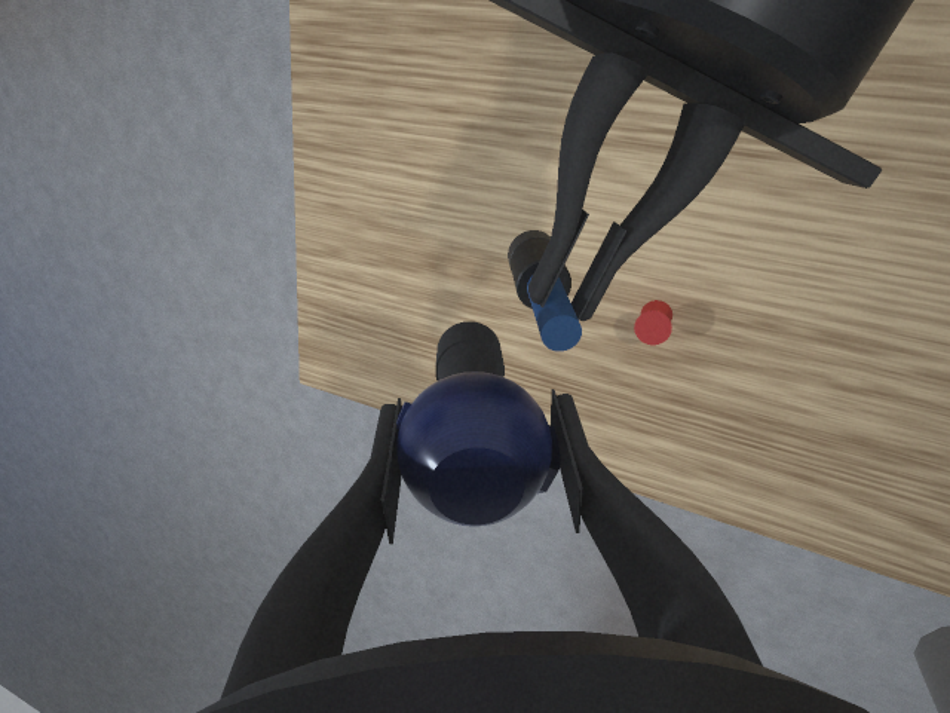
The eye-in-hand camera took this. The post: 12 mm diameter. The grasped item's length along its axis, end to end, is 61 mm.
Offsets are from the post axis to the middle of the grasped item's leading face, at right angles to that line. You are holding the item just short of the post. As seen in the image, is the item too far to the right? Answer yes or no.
No
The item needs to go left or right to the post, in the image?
Right
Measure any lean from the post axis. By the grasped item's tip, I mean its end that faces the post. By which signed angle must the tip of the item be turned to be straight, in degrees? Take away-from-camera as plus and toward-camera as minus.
-6.2°
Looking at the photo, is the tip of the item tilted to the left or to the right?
To the left.
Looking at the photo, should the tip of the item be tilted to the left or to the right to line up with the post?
To the right.
